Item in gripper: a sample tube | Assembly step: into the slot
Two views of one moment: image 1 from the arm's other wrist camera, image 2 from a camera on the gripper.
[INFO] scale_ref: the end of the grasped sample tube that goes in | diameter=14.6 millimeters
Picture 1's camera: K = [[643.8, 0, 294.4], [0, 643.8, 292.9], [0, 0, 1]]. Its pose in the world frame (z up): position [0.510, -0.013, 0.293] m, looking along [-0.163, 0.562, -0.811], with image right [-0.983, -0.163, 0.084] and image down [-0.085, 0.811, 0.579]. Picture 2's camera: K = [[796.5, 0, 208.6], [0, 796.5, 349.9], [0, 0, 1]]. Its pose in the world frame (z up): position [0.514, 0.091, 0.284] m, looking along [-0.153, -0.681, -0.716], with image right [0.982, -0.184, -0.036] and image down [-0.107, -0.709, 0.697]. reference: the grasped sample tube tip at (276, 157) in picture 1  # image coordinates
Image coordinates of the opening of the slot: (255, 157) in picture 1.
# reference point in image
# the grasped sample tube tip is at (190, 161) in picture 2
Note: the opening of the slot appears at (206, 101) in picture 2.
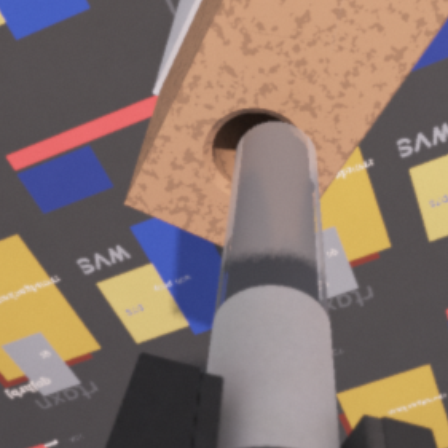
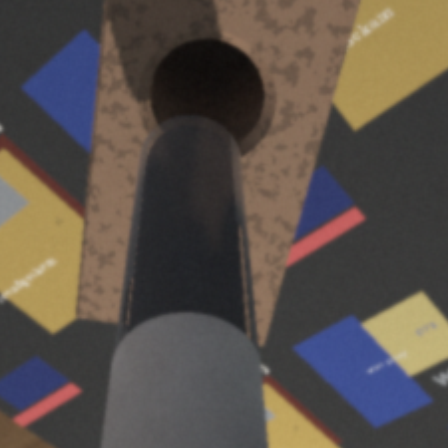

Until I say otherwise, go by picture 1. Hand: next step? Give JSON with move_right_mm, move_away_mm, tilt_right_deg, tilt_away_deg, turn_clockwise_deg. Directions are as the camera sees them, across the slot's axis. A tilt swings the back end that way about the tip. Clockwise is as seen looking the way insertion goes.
{"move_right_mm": -3.8, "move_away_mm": 4.6, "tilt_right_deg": 1, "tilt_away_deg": 2, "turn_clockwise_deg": 0}

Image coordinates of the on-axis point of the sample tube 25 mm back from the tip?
(274, 235)

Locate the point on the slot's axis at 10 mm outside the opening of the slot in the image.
(254, 184)

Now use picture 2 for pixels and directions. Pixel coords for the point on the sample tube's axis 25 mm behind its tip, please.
(188, 255)

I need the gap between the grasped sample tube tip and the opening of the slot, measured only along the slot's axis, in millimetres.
8.3

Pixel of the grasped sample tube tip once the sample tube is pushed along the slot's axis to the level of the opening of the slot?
(192, 137)

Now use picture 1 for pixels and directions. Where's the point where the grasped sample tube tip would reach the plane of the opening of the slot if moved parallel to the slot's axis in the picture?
(275, 135)

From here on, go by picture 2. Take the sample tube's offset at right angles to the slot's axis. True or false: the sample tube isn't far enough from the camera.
False

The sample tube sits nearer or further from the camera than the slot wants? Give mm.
Further, 5.7 mm.

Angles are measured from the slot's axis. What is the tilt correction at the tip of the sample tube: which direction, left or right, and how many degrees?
Right, 2°

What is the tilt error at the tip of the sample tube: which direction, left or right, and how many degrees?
Left, 2°
